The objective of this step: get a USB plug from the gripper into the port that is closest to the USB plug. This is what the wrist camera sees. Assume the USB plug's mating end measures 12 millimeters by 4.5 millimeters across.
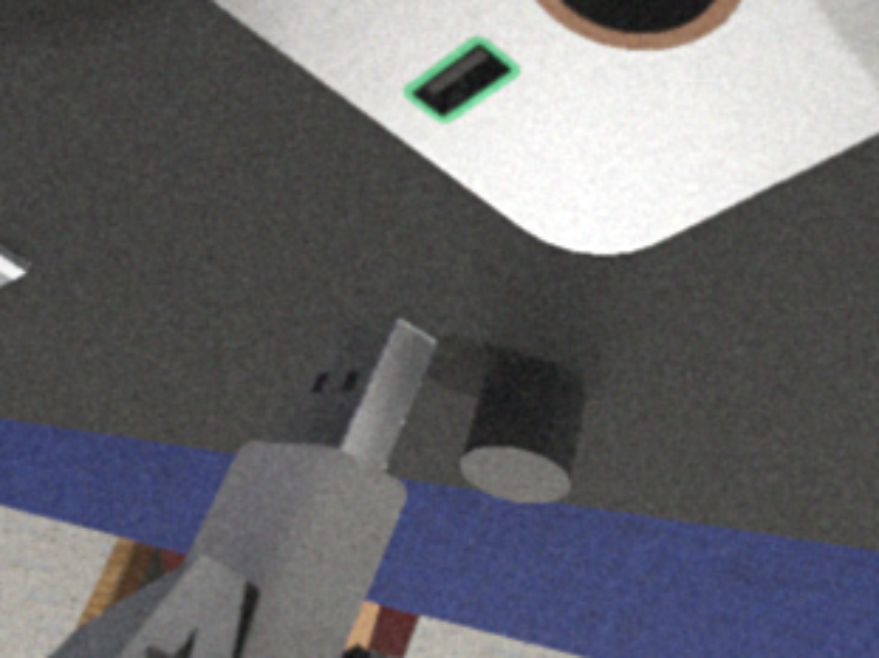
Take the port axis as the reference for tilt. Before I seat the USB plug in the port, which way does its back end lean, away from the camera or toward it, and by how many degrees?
Away from the camera, by 15 degrees.
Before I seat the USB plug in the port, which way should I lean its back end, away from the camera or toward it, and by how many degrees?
Toward the camera, by 15 degrees.
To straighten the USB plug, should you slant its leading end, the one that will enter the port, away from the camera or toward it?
away
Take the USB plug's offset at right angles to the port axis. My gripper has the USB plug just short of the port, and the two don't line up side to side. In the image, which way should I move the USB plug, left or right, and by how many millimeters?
Left, 1.1 mm
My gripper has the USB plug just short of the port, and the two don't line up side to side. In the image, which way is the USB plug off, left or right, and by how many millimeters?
Right, 1.1 mm
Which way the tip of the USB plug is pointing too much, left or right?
It points too much to the right.
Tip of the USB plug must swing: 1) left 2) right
1
